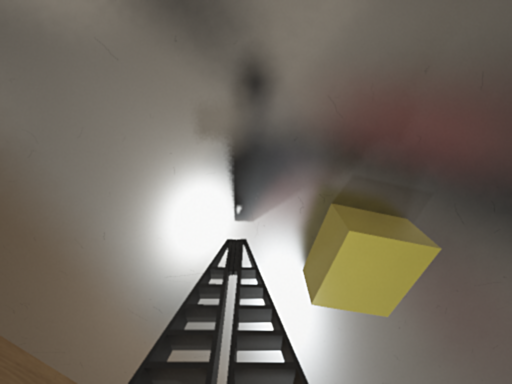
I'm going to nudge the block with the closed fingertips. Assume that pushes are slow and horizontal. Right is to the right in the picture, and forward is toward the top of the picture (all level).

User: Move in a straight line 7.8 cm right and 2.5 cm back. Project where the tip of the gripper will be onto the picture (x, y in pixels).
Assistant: (358, 271)

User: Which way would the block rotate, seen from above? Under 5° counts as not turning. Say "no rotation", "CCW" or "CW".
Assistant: CCW
